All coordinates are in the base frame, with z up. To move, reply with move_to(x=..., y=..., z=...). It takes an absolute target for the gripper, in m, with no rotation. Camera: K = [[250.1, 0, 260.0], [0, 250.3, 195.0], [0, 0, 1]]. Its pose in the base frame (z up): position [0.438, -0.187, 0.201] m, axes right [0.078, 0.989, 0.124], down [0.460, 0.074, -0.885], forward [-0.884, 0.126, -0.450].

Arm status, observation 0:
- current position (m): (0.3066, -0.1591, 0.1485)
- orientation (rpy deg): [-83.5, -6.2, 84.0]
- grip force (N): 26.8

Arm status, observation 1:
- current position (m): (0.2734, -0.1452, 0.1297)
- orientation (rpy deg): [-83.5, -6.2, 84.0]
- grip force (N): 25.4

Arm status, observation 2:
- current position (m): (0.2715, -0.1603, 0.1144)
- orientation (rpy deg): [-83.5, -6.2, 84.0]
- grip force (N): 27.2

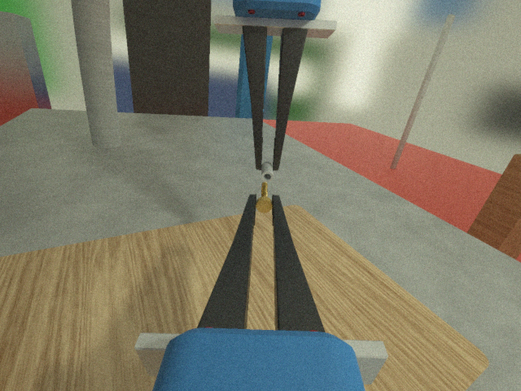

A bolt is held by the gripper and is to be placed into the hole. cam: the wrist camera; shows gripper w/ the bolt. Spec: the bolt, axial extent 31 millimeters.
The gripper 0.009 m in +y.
move_to(x=0.2715, y=-0.1513, z=0.1144)

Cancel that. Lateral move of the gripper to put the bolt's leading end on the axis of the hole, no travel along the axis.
move_to(x=0.2718, y=-0.1582, z=0.1167)

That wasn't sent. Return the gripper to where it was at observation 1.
move_to(x=0.2734, y=-0.1452, z=0.1297)
